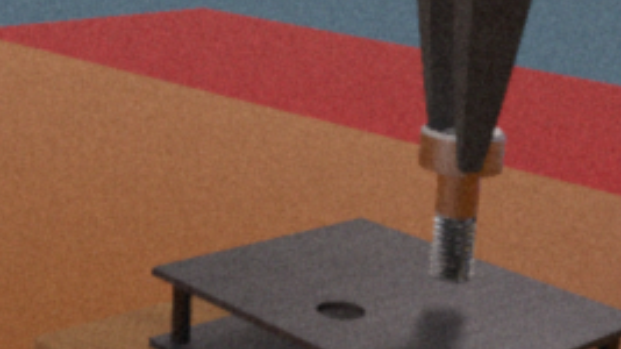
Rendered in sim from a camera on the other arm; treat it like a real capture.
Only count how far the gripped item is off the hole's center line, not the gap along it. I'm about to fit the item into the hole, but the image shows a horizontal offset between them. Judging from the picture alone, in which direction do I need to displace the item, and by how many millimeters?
Left, 24.2 mm.
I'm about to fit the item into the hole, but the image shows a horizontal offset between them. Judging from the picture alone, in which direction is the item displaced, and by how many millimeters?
Right, 24.2 mm.
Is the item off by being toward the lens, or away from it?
Away from the lens, 11.5 mm.
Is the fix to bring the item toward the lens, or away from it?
Toward the lens, 11.5 mm.
